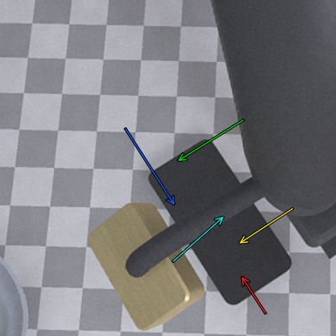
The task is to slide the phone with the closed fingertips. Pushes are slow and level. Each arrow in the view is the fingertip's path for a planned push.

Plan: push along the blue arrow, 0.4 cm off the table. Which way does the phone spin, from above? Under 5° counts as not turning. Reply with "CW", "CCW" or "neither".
CCW
